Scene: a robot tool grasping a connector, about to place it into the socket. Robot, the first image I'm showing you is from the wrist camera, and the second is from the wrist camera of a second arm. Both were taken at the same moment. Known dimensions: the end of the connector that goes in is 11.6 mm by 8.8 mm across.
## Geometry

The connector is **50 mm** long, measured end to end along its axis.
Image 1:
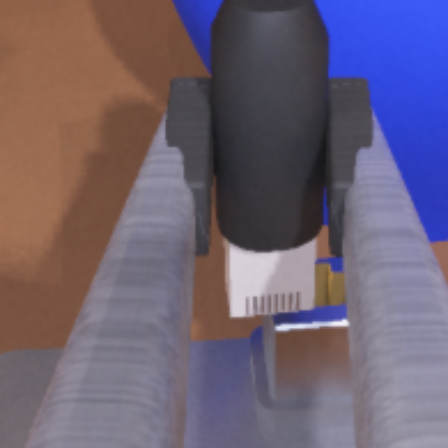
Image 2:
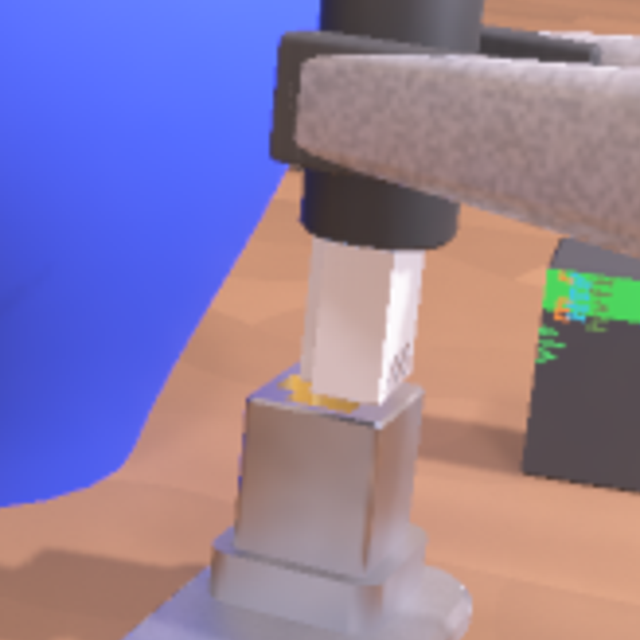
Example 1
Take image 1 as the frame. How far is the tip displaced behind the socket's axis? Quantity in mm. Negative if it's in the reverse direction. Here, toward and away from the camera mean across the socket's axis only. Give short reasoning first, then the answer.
Image 1: tip at (269, 298), socket at (316, 289)
Image 2: tip at (361, 384), socket at (337, 390)
Let g be the gap along the axis, d the offset away from image 1's camera, and s the offset to the right in image 1
s ≈ -6.8 mm
In image 1 it looks -1.5 mm out along the axis: 0.72 g + 0.7 d + 0.02 s = -1.5
In image 2 it looks 2.2 mm across the axis (right is positive): -0.91 d + 0.42 s = 2.2
Solving: g = 3.5 mm, d = -5.6 mm
Answer: -5.6
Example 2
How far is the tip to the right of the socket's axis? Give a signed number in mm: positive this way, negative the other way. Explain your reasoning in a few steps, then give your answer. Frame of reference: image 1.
Tip at (269, 298), socket at (316, 289)
Gap along the axis ≈ 3.6 mm
Pushed straight in, it lands at (269, 316)
Its miss has a component of 47.1 px to the left
Scale that way ≈ 6.89 px/mm
Offset = 47.1 / 6.89 = 6.8 mm
Answer: -6.8
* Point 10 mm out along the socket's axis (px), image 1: (318, 239)
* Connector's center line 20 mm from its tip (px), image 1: (269, 189)
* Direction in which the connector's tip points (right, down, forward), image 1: [-0.01, 0.84, 0.55]
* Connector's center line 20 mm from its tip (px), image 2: (383, 180)
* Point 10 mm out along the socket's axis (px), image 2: (347, 295)
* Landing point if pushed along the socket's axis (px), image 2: (357, 420)
